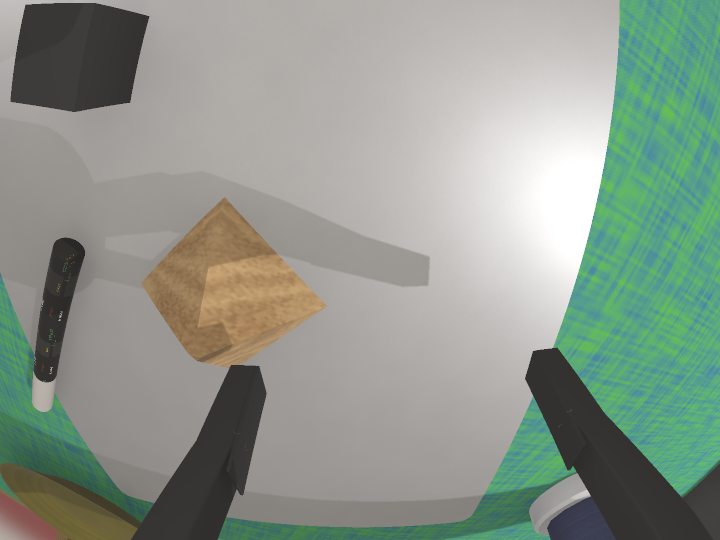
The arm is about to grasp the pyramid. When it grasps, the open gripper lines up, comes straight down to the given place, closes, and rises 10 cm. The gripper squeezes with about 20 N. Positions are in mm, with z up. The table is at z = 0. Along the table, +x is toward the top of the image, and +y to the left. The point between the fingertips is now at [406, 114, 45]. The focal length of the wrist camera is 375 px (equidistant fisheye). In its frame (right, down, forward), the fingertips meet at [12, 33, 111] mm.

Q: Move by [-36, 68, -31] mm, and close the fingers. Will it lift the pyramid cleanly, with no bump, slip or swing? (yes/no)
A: no

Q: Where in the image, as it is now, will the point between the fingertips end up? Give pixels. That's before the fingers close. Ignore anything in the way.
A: [234, 384]

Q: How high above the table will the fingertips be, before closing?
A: 13 mm

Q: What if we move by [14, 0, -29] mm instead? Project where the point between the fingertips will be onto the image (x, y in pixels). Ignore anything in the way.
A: [393, 290]

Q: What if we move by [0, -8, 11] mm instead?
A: [431, 400]

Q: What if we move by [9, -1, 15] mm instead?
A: [412, 388]

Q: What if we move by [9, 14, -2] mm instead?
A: [354, 350]
